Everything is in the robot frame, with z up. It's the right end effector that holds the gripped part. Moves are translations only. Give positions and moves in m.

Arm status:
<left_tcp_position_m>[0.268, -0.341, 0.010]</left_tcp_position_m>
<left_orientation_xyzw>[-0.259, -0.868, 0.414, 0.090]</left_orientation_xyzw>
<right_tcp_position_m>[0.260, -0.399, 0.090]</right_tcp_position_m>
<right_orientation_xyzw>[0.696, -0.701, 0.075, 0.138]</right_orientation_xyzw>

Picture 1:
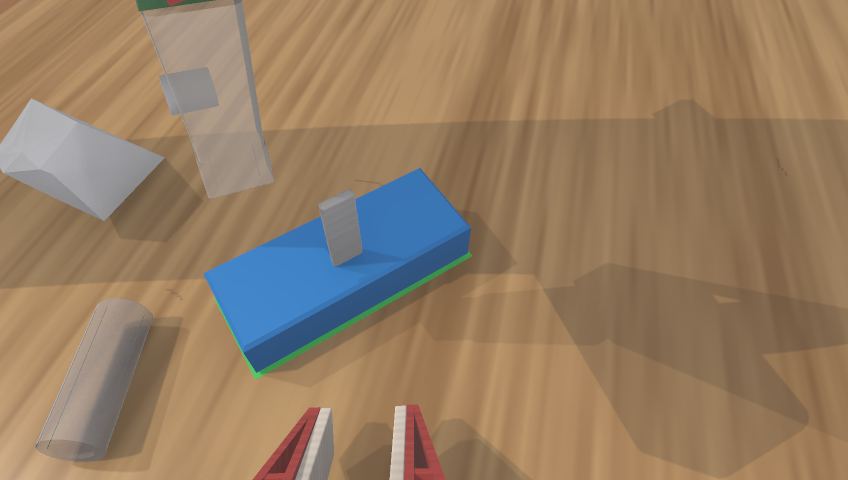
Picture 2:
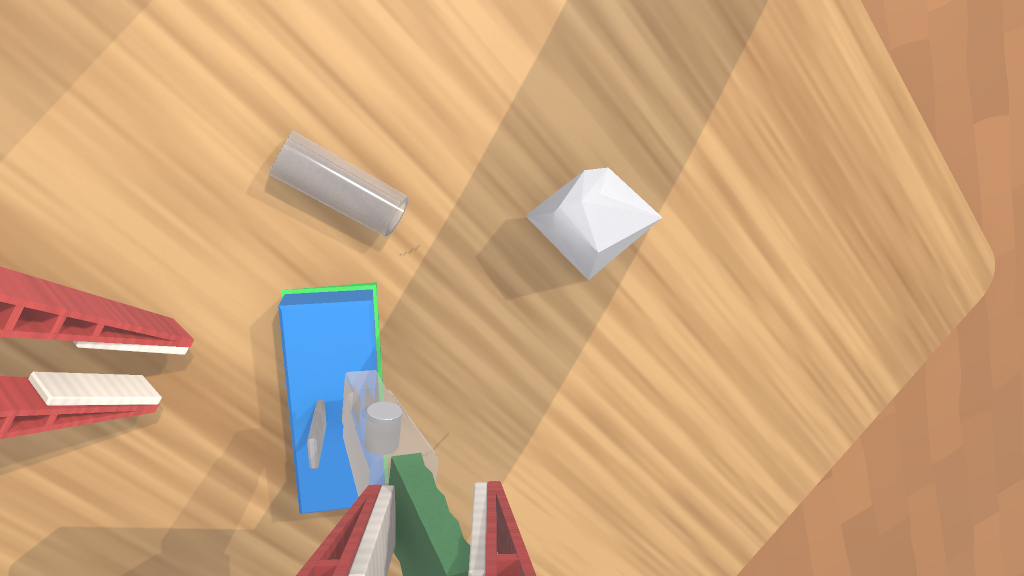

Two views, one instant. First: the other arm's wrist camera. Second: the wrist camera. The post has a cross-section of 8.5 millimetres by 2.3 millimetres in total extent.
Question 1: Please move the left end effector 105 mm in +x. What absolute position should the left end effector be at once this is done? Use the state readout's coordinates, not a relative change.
[0.373, -0.341, 0.010]
